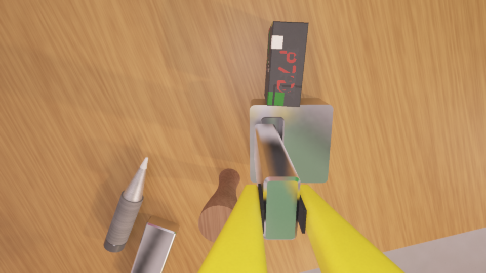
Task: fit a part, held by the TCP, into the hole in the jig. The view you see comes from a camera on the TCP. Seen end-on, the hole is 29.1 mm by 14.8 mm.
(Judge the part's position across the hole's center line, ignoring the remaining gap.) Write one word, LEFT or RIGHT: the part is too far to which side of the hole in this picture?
LEFT
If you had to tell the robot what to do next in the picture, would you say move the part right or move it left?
I'd say move it right.
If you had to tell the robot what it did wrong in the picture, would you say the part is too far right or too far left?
I'd say it's too far left.
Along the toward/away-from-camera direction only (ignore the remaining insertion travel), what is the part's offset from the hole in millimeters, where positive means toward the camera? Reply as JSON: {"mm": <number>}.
{"mm": -1.6}
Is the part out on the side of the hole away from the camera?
Yes
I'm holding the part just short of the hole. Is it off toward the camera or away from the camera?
It's off away from the camera.
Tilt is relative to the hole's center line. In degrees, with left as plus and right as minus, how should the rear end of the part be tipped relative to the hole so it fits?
+2°
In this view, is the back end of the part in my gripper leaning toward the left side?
No
